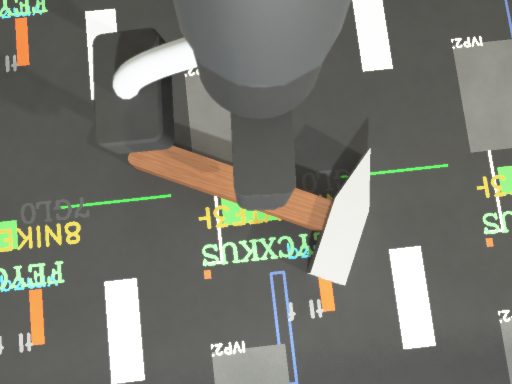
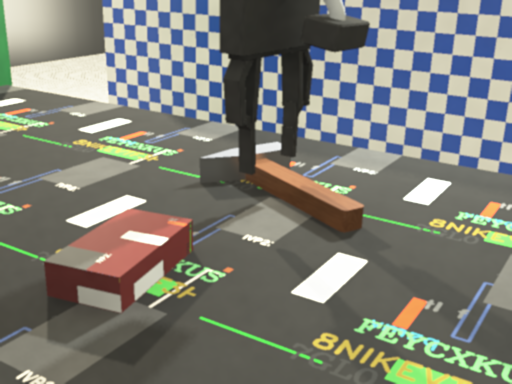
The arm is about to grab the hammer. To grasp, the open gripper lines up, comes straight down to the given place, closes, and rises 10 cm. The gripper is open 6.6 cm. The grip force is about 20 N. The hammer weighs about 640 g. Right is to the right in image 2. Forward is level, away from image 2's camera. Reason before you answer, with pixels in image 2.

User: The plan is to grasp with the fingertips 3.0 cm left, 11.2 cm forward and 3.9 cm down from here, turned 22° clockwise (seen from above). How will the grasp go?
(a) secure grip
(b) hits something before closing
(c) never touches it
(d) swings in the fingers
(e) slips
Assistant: Open fingertips: (216, 170) and (264, 162)
Their height above the table: 0.4 cm
Way in: a finger hits the hammer at (268, 143).
Answer: b
